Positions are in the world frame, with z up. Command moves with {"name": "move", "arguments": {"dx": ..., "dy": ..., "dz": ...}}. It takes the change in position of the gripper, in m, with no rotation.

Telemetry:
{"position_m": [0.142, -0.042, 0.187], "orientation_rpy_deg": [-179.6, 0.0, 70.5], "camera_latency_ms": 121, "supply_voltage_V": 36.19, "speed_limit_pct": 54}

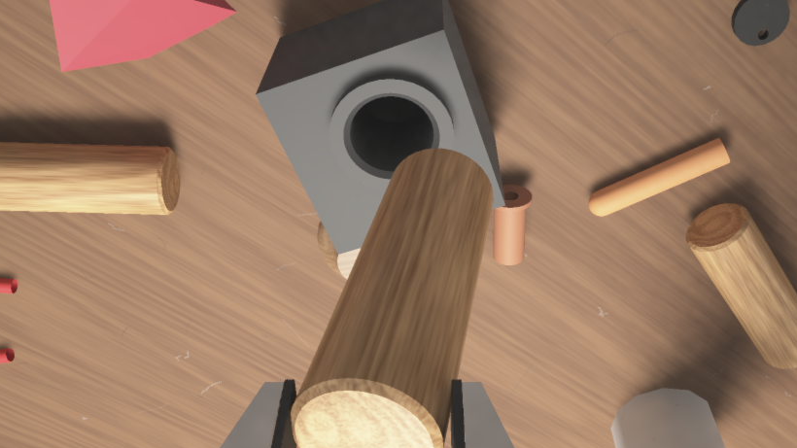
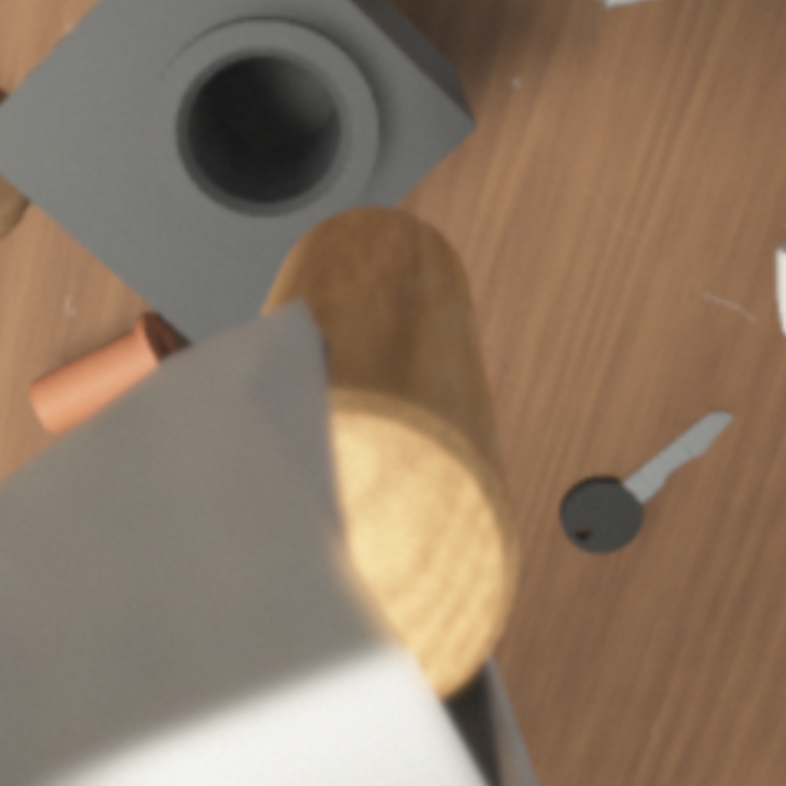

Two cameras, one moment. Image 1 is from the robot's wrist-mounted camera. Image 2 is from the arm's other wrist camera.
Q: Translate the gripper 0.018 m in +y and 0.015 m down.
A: {"name": "move", "arguments": {"dx": 0.000, "dy": 0.018, "dz": -0.015}}
